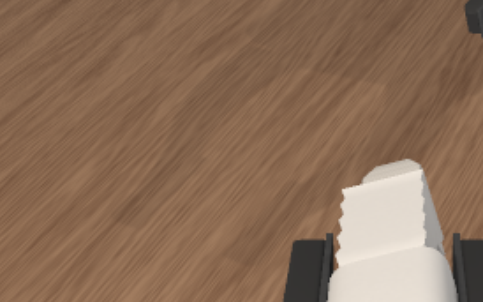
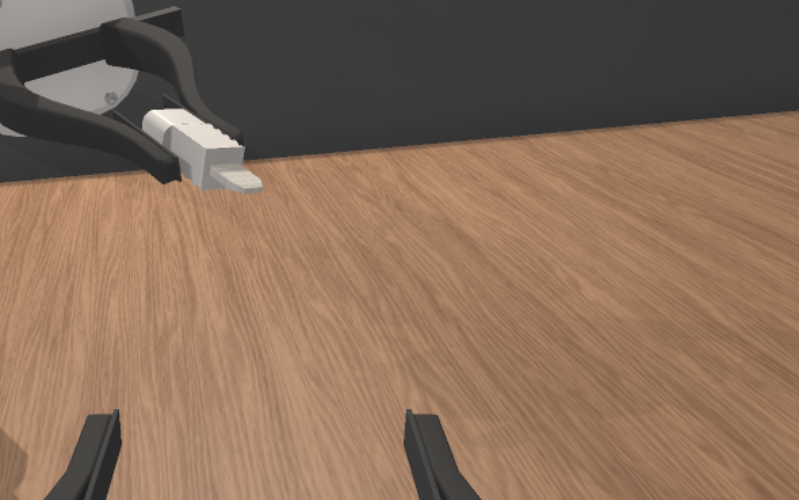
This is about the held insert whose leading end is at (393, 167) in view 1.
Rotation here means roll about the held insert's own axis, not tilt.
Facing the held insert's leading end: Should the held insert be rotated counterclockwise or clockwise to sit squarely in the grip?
Counterclockwise
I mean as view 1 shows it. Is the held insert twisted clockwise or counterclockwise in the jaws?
Counterclockwise
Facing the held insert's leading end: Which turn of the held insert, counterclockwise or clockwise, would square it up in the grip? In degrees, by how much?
Counterclockwise, 16°
